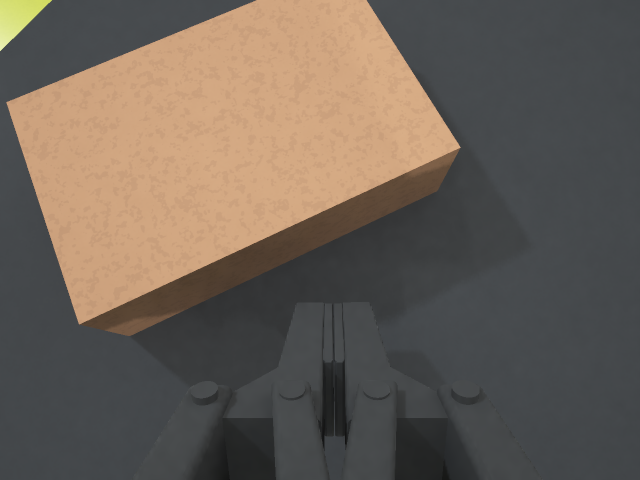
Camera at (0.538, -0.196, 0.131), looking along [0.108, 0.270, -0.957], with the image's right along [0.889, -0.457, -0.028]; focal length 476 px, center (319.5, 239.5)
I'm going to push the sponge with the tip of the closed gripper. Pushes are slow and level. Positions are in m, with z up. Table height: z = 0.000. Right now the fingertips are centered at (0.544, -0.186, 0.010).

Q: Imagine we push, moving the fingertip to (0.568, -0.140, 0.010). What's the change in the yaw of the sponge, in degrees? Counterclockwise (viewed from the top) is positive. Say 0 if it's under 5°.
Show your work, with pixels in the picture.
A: The push goes from (333, 337) to (336, 150).
In the picture, it goes mostly up.
The center of mass is at (237, 149). Projected to the push's height, it's at (239, 156).
The push's line passes right of the center of mass.
Pushing up, right of the center of mass, turns it counterclockwise.
Answer: 28

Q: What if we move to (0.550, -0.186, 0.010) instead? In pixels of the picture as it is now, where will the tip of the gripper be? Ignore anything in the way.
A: (355, 325)
